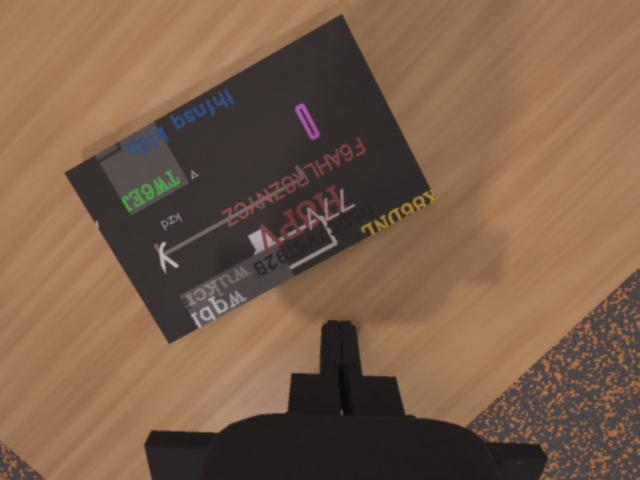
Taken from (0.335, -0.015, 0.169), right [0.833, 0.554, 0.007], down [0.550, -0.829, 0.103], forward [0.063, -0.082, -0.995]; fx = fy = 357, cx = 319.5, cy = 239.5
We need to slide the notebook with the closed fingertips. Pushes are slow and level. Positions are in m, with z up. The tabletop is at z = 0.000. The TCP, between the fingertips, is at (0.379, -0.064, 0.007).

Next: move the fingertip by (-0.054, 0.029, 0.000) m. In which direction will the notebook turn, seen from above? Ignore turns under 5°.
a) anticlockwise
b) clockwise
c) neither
c
